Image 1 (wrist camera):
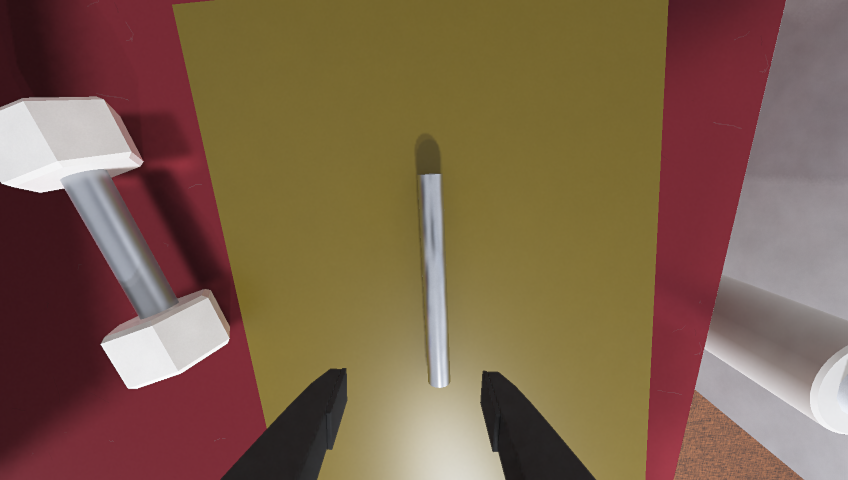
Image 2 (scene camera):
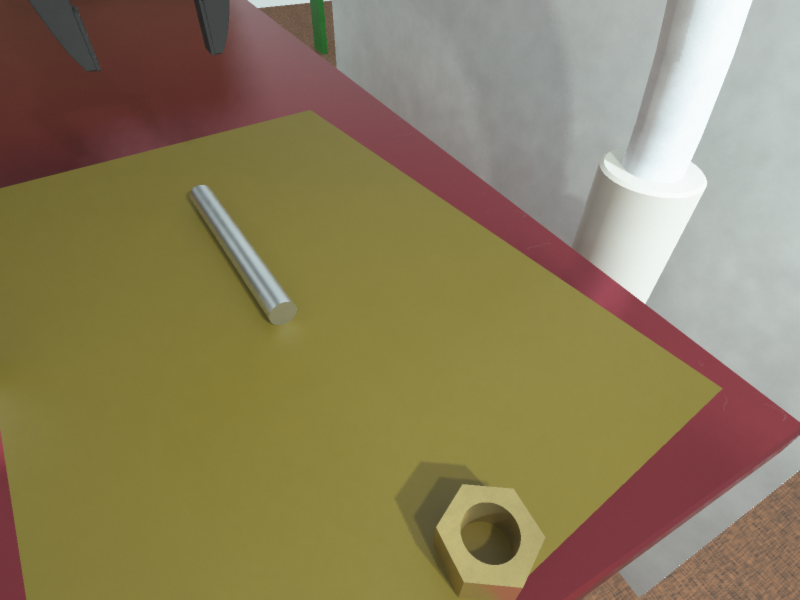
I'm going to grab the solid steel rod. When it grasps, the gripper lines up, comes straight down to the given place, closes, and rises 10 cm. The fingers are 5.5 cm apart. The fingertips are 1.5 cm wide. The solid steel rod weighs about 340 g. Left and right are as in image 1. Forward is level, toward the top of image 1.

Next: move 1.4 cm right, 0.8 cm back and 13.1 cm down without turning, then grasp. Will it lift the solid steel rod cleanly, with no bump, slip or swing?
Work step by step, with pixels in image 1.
Open fingertips: [399, 289] and [470, 291]
Their height above the table: 0.7 cm
Way in: clear.
The fingers overlap it by 1.1 cm from their tips.
Width at the pads: 1.9 cm
Once gripped, the pads press on it head-on.
Weight: about 340 g
Center of mass: [435, 284], 0.6 cm horizontally from the middle of where it's gripped
The pads can hold that.
Answer: Yes

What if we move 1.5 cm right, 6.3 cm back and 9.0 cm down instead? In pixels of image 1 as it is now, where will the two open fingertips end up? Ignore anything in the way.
[398, 384] and [476, 386]

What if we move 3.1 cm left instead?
[270, 384] and [405, 387]

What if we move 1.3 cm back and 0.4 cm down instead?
[350, 406] and [478, 408]
